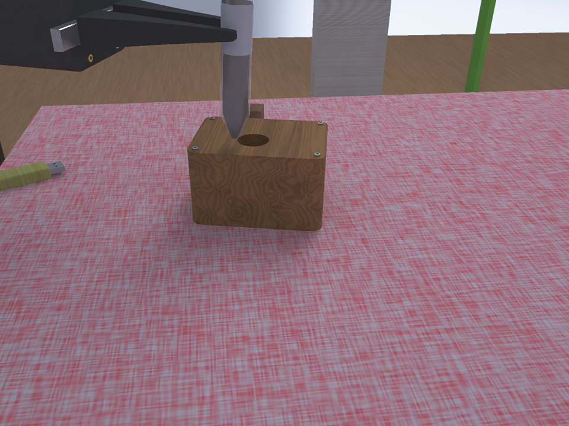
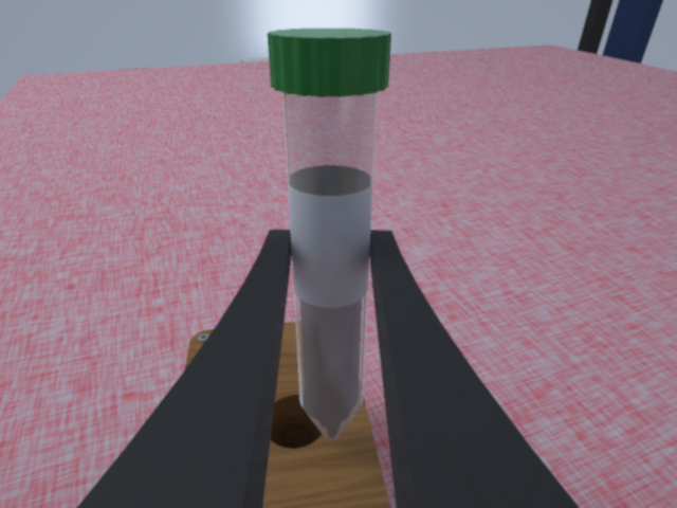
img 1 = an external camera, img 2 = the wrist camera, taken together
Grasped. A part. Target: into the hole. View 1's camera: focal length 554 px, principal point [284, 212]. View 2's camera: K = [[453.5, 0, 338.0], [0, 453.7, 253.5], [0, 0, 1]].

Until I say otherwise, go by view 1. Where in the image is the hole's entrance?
[253, 140]
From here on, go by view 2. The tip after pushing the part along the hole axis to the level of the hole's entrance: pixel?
[331, 444]
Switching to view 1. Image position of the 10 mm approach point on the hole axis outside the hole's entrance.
[253, 126]
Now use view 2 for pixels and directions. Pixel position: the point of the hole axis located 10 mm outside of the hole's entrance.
[293, 400]
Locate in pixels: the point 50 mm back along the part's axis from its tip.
[331, 306]
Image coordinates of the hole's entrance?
[295, 420]
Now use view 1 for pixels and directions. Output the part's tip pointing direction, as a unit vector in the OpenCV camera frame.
[-0.07, 0.86, 0.51]
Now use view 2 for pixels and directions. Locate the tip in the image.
[331, 434]
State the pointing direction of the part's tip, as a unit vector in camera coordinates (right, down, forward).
[0.00, 0.86, 0.50]
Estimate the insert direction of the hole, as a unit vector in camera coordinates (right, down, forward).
[-0.01, 0.84, 0.55]
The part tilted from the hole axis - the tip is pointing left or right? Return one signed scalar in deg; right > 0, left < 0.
0
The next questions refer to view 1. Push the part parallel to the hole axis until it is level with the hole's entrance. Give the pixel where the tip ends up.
[234, 145]
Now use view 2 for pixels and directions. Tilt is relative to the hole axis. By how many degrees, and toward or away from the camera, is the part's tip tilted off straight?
3 degrees, toward the camera.
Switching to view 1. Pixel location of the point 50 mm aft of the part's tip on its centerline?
[236, 62]
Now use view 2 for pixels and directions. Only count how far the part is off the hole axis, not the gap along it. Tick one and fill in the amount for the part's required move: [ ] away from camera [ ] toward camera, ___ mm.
Away from camera, 10 mm
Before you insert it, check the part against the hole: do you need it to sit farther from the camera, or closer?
Farther
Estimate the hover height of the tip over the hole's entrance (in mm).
5 mm
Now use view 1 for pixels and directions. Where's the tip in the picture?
[234, 138]
